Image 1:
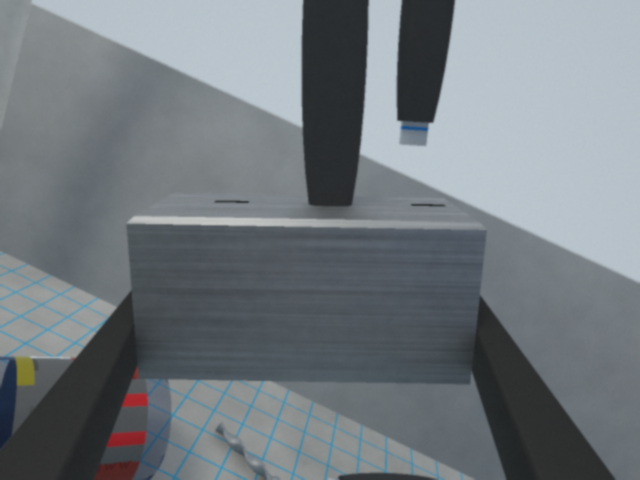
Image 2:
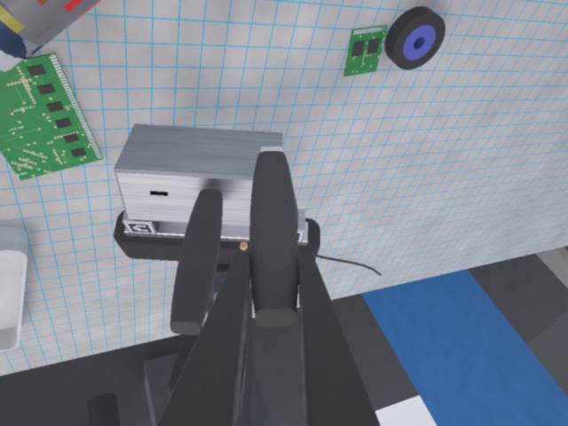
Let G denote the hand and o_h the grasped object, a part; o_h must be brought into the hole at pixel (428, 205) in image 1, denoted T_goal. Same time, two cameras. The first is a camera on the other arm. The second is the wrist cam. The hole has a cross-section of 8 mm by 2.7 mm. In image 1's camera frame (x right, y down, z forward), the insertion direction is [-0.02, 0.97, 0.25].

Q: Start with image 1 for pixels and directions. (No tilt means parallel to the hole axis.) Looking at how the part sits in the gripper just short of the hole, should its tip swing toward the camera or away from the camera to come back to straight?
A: Its tip should swing 2.4° away from the camera.
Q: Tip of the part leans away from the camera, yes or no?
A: No
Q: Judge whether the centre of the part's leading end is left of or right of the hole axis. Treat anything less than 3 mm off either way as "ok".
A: left
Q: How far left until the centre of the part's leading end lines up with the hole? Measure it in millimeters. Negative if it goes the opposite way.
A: -5.1
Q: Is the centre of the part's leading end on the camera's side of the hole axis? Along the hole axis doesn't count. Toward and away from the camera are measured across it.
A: no
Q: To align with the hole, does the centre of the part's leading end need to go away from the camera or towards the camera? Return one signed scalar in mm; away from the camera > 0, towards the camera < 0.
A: -35.9
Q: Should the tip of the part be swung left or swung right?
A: It should be swung right.
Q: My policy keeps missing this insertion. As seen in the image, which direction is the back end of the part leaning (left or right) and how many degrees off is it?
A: Right, 2.2 degrees
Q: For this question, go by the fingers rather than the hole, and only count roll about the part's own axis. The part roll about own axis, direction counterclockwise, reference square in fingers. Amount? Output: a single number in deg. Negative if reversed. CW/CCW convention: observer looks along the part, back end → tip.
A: +0.1
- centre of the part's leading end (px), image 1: [412, 145]
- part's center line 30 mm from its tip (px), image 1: [423, 39]
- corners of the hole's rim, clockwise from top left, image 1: [410, 203], [443, 204], [446, 206], [412, 205]
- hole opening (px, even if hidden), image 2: [262, 199]
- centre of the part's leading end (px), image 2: [271, 149]
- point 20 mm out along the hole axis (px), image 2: [260, 232]
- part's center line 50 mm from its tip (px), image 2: [274, 249]
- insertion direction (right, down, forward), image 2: [0.02, -0.70, 0.72]
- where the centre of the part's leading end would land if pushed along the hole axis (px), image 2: [272, 131]
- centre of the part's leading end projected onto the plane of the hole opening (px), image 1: [410, 183]
